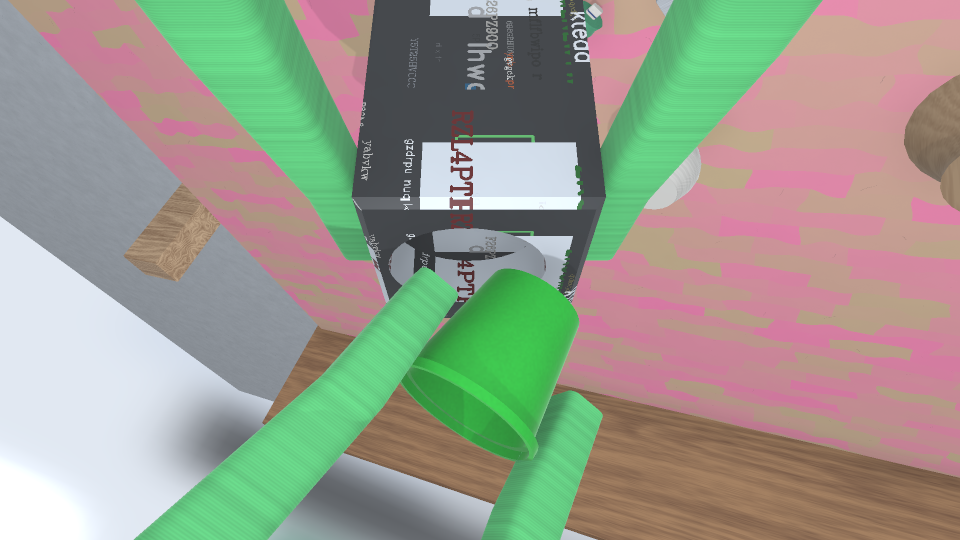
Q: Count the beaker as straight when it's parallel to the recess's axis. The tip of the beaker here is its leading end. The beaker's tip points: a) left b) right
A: b

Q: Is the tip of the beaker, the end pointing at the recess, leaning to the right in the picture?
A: Yes

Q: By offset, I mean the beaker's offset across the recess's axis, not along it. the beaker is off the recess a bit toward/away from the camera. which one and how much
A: away, 1.3 mm

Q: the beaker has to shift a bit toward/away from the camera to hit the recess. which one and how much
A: toward, 1.3 mm

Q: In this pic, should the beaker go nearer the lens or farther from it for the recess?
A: Nearer

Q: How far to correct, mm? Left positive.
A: 15.2 mm

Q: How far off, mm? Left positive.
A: -15.2 mm

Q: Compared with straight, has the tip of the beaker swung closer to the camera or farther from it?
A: farther
